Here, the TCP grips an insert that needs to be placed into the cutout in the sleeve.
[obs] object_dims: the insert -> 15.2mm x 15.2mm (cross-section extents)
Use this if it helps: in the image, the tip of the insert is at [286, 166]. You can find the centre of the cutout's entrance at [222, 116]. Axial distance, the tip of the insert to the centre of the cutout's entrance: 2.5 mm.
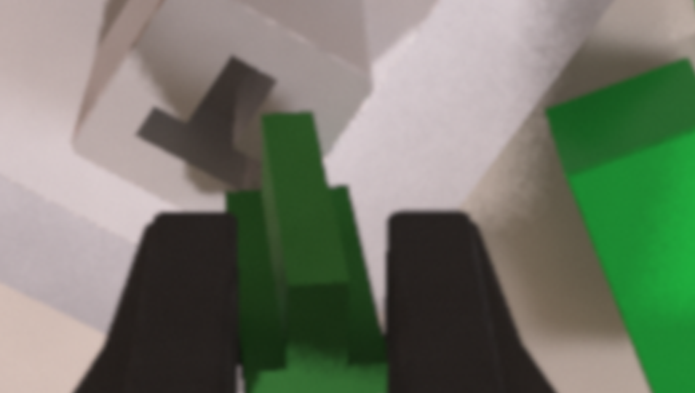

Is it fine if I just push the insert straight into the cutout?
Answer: No. Swing the insert's tail end 6° to the left and 3° nearer to the camera, pivoting on its tip. Roll it 31° clockwise, as seen from its tail end. Shift the insert 8 mm to the left and 5 mm nearer to the camera. Then guide it straight in.
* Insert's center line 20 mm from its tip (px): [303, 264]
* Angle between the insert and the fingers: 7°
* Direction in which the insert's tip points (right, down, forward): [-0.14, -0.44, 0.89]
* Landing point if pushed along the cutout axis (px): [287, 156]
